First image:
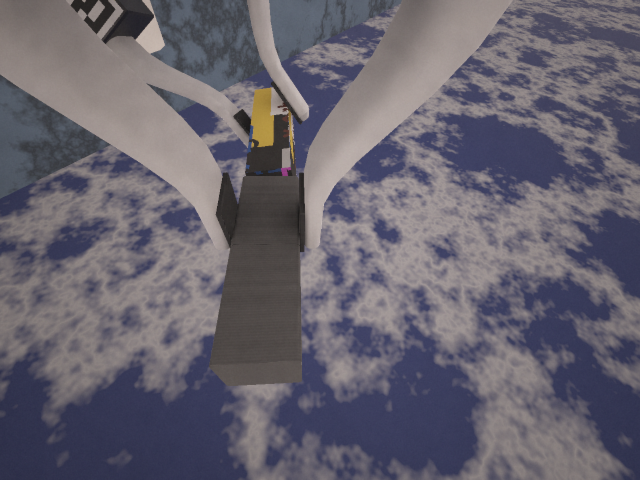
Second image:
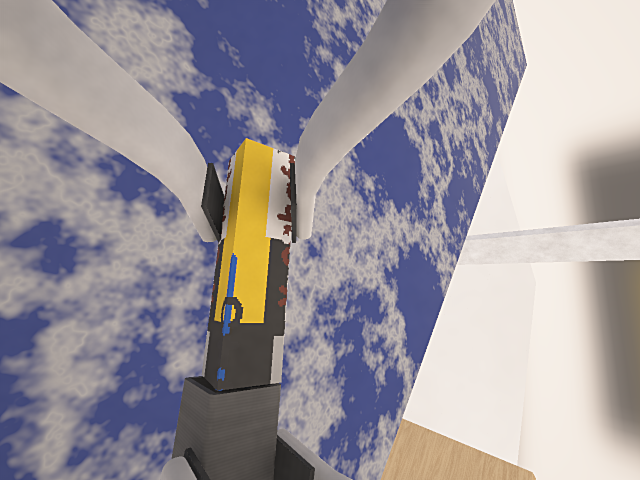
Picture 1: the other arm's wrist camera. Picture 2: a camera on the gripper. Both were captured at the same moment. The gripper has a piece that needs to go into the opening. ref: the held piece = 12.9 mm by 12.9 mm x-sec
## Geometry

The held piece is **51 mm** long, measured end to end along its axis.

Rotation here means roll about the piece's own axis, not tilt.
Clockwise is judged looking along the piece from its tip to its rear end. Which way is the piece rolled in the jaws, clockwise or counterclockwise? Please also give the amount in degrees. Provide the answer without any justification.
28 degrees clockwise
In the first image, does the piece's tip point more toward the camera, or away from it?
Toward
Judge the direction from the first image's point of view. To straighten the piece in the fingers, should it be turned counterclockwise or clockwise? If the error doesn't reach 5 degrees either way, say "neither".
Counterclockwise
